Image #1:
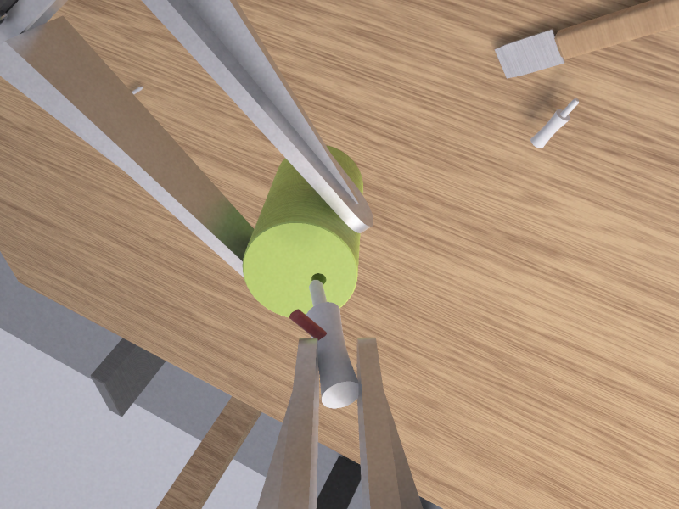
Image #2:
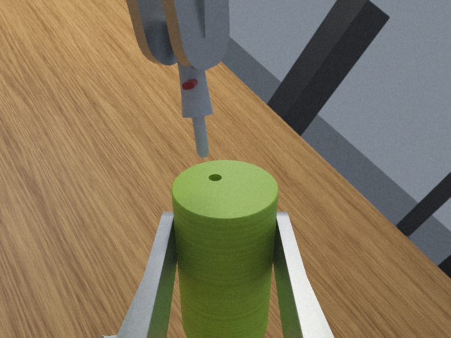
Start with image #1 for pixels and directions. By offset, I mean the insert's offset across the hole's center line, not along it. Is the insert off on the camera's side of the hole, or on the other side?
the camera's side
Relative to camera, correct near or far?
Far
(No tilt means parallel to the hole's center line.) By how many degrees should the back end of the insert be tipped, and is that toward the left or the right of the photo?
14.8°, toward the left.
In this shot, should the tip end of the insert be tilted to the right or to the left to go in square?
It should be tilted to the right.
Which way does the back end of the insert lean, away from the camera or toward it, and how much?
Away from the camera, 4.7 degrees.
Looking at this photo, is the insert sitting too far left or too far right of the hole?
It's sitting too far left.
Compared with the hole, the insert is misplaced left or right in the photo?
Left
